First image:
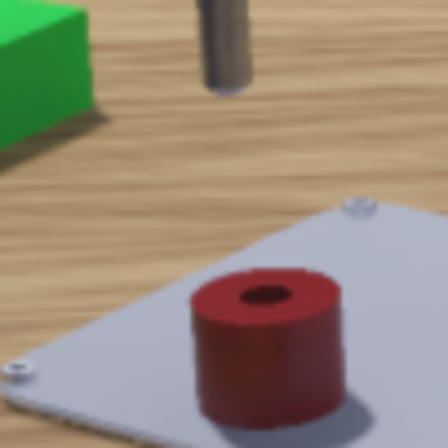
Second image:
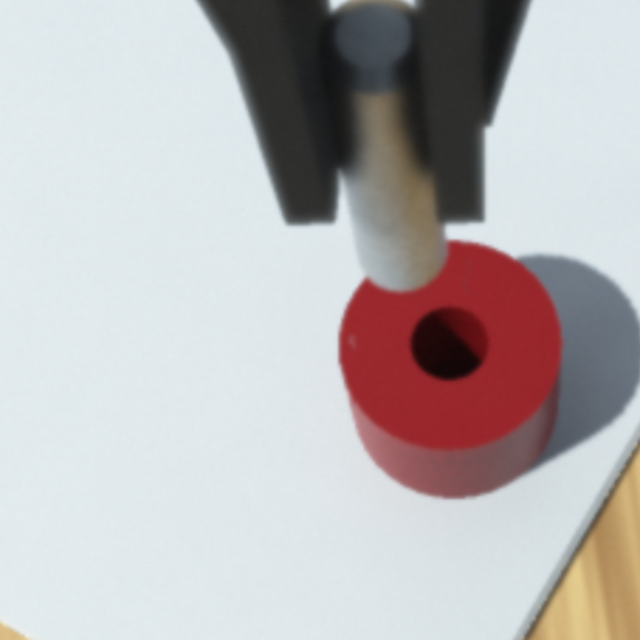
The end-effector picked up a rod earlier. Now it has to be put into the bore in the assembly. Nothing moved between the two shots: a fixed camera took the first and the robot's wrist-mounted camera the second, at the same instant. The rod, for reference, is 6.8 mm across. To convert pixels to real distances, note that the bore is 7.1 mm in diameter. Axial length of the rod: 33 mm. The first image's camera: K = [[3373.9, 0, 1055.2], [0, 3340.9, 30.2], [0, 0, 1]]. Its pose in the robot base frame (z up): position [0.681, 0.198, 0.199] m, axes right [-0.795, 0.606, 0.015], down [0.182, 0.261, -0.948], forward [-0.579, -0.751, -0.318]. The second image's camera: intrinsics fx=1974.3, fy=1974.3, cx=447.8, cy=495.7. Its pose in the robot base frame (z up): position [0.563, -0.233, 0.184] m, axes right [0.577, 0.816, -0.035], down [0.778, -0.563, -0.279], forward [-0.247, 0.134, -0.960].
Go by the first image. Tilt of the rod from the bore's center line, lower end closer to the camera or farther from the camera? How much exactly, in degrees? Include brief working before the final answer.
If it were straight, the rod would be seen about 71° from end-on
It's seen about 71° from end-on
Its rear end leans 71 - 71 = 0°
Answer: 0°

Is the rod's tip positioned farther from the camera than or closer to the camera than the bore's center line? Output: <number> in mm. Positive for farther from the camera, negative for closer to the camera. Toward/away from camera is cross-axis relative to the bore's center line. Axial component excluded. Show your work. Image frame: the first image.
The first image: lower end at (228, 90), bore at (265, 295)
The second image: lower end at (402, 254), bore at (449, 343)
Let g be the gap along the axis, d the offset away from the first image's camera, and s the offset to the right in the first image
s ≈ -3.1 mm
In the first image it looks 27.9 mm out along the axis: 0.92 g + 0.38 d = 27.9
In the second image it looks -2.9 mm across the axis (right is positive): -0.99 d - 0.12 s = -2.9
Solving: g = 29.0 mm, d = 3.3 mm
Answer: 3.3

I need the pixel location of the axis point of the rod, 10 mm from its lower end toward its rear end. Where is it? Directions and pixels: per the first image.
(223, 20)

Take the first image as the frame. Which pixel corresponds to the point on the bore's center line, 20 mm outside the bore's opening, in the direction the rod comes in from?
(256, 158)

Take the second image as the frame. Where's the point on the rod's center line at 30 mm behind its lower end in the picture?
(376, 58)

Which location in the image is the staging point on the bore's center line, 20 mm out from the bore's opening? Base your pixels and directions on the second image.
(441, 255)

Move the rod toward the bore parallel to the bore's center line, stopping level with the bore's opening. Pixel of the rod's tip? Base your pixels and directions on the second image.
(421, 382)

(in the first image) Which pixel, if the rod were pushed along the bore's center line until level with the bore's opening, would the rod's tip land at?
(241, 287)

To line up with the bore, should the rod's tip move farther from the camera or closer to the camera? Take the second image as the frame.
farther
